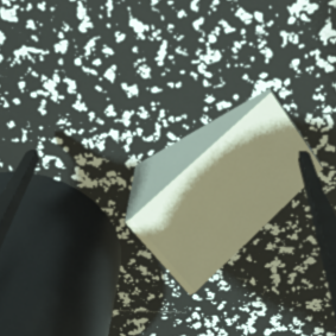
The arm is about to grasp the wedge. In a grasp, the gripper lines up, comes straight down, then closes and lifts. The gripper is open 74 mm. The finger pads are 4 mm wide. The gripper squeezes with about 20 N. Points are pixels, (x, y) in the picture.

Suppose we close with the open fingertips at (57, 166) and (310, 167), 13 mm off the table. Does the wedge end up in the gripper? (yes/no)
no
